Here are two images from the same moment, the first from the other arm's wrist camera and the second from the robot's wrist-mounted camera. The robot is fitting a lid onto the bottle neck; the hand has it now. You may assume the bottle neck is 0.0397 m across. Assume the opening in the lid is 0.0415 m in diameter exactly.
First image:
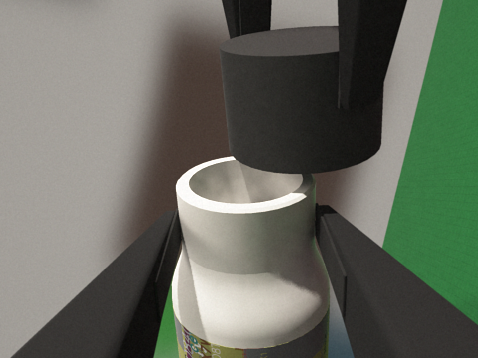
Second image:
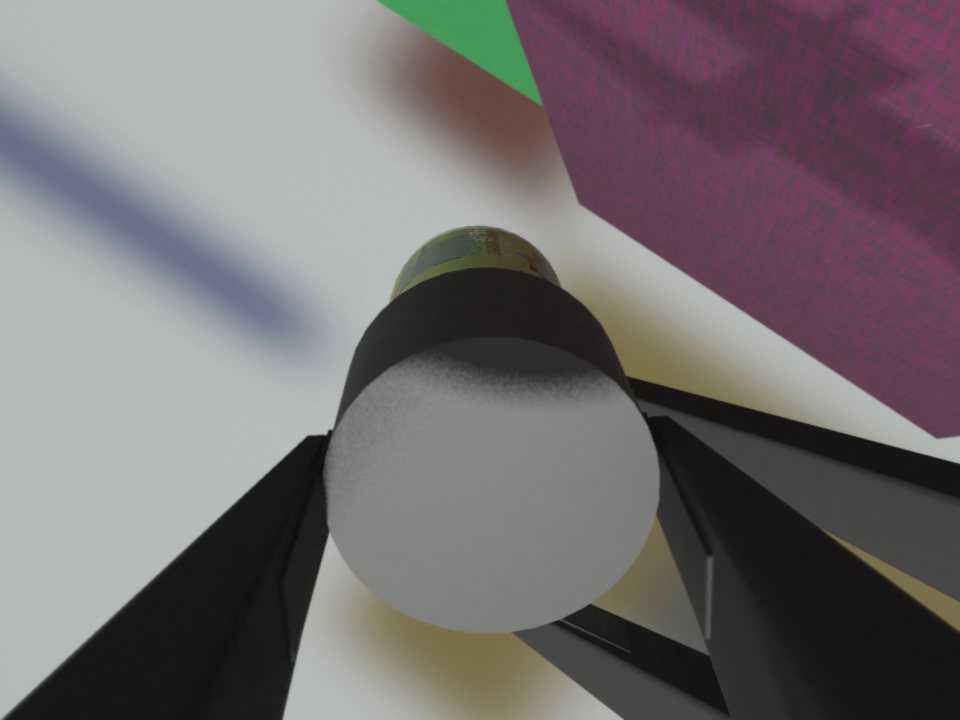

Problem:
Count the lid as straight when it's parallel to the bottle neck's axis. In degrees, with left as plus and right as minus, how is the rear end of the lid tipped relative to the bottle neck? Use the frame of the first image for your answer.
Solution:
+2°
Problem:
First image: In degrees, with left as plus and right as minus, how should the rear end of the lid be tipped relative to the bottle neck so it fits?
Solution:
-2°
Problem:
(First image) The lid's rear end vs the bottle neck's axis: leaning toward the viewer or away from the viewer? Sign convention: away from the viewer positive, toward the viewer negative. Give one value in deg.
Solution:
-2
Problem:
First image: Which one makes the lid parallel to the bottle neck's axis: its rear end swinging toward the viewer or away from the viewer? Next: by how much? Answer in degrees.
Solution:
2 degrees away
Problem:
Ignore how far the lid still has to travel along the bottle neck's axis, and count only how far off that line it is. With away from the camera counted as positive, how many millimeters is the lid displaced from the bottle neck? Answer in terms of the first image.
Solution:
10.5 mm
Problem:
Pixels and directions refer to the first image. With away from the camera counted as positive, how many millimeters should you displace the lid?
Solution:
-10.5 mm
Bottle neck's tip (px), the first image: x=245, y=178
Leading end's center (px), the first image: x=303, y=143
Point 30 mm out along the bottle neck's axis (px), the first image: x=240, y=73
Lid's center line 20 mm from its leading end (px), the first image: x=301, y=76
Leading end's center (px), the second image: x=484, y=399
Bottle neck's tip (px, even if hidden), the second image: x=485, y=493
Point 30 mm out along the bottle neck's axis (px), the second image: x=489, y=588
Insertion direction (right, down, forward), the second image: [-0.01, -0.33, 0.94]
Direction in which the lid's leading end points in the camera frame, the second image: [-0.03, -0.37, 0.93]
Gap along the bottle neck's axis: 6.6 mm
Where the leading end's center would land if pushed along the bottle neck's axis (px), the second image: x=483, y=385
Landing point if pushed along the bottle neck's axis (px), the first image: x=303, y=163
